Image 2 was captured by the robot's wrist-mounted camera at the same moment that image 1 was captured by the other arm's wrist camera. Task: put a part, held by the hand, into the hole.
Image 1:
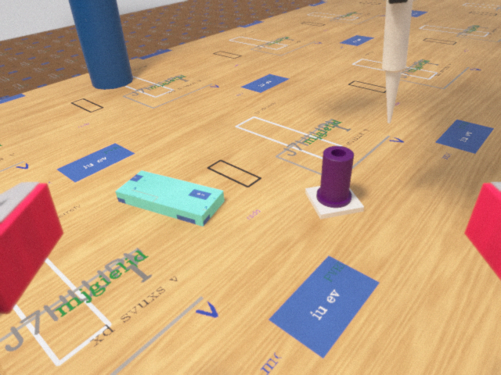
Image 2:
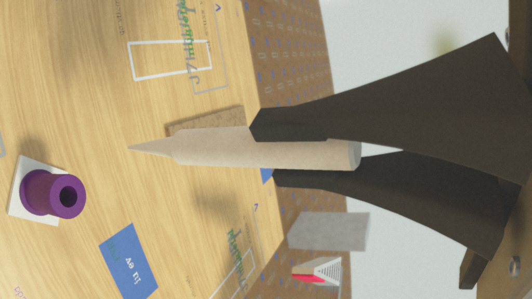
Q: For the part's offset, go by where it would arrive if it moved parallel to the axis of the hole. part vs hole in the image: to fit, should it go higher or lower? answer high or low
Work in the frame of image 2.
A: low
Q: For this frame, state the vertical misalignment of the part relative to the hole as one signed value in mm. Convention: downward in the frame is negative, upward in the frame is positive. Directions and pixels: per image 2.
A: +19.1 mm
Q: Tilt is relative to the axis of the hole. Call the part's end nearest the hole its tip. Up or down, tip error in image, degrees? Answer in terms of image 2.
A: Up 3°
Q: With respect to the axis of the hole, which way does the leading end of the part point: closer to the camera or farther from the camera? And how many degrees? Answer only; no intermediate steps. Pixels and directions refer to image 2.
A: 4° farther
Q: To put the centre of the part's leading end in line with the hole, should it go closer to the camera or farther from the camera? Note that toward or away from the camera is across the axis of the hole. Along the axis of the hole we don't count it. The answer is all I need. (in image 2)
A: closer
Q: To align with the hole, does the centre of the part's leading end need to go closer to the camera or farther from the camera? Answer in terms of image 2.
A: closer
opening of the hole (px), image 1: [338, 152]
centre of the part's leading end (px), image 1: [389, 122]
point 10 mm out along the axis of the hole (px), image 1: [340, 137]
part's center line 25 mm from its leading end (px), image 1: [393, 77]
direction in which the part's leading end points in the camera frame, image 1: [0.12, 0.83, 0.55]
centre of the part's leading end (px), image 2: [129, 147]
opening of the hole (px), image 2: [68, 196]
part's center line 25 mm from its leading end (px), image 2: [172, 147]
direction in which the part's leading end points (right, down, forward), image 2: [-0.87, 0.00, 0.49]
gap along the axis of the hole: 21.0 mm
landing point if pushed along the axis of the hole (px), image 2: [99, 150]
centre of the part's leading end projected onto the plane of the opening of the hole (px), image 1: [382, 155]
